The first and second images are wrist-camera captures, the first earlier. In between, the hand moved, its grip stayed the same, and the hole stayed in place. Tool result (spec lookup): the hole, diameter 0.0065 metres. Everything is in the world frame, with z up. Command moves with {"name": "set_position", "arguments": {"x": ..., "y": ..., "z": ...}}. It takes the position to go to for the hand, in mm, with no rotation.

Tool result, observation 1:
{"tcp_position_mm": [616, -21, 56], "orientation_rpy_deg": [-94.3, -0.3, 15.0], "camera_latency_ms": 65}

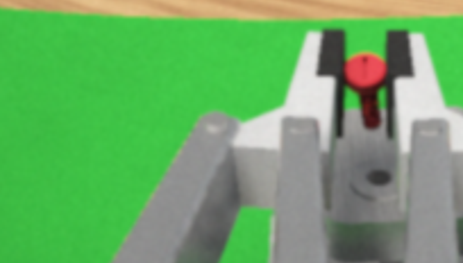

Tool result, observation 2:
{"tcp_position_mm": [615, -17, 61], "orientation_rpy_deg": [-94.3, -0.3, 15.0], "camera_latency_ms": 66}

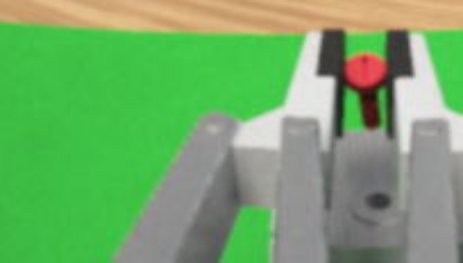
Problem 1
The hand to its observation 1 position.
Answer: {"name": "set_position", "arguments": {"x": 616, "y": -21, "z": 56}}
